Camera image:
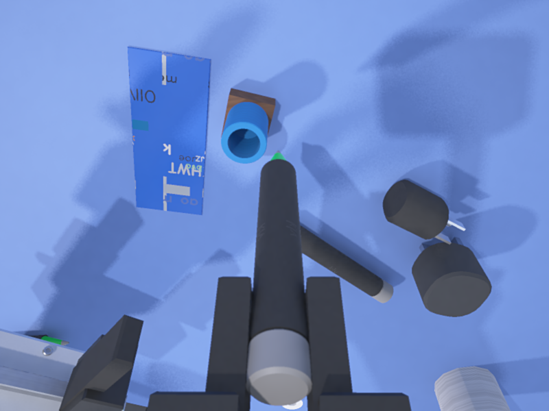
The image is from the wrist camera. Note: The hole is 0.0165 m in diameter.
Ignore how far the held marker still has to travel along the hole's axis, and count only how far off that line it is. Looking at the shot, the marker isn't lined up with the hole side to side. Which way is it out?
Right

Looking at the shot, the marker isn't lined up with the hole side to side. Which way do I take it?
Left

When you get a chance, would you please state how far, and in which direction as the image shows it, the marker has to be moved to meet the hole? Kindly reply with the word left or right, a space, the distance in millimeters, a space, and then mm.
left 17.1 mm

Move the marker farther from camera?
Yes

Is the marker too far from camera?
No

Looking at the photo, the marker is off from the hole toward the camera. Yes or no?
Yes
